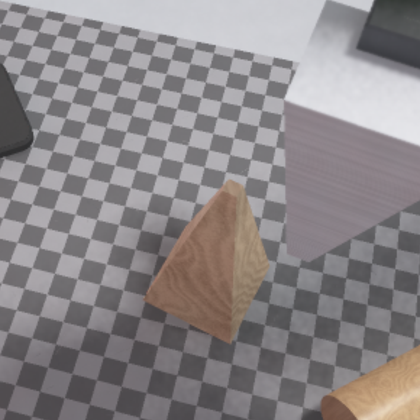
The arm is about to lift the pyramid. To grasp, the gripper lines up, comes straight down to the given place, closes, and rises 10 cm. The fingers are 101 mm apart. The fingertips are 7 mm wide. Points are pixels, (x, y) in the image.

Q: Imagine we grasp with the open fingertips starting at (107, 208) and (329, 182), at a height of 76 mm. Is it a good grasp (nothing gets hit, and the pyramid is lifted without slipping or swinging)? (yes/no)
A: no
